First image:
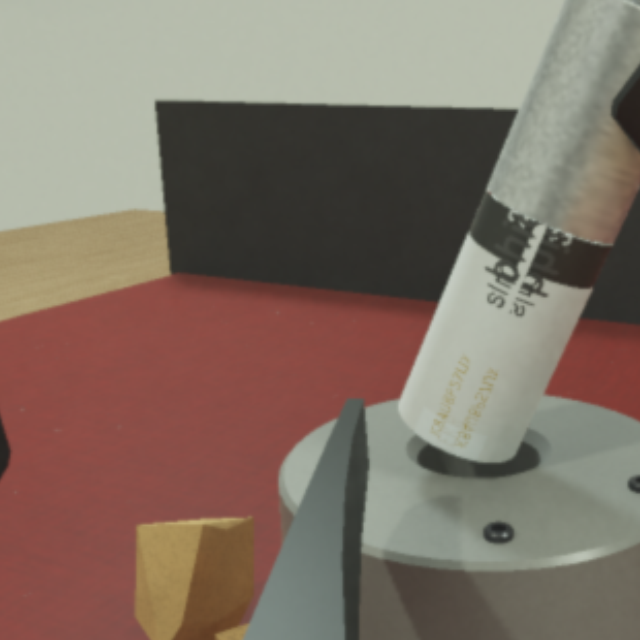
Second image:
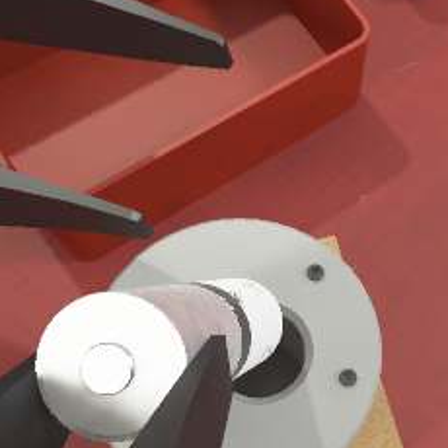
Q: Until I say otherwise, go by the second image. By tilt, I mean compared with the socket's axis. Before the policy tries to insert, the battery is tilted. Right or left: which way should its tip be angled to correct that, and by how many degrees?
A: Left, 9 degrees
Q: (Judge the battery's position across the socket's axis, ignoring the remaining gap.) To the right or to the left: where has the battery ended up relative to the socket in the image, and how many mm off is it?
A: To the left, 5.1 mm
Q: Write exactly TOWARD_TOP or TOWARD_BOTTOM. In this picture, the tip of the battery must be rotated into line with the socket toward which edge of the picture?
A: TOWARD_BOTTOM
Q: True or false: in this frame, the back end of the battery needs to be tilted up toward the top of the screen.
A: True
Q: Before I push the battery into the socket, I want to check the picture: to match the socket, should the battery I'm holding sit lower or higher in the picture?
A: lower
